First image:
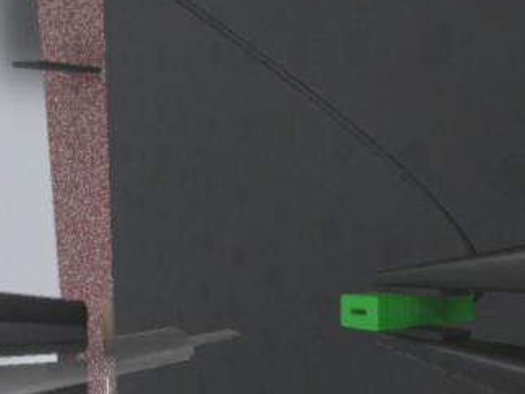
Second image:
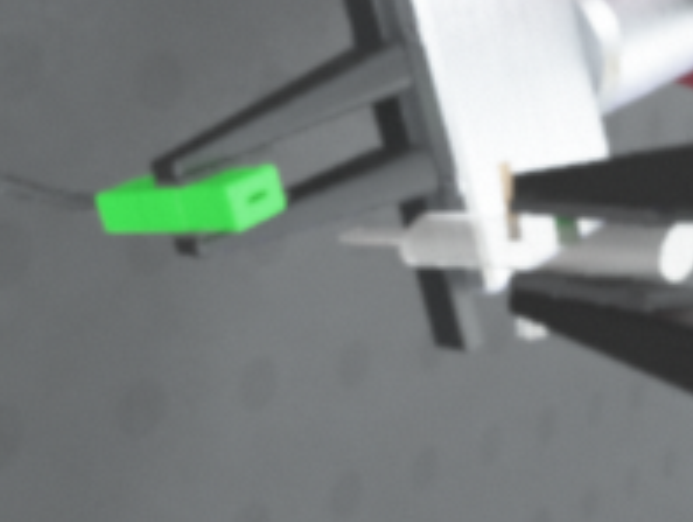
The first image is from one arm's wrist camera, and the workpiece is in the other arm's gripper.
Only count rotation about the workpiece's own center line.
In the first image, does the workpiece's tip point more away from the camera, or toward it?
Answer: Away
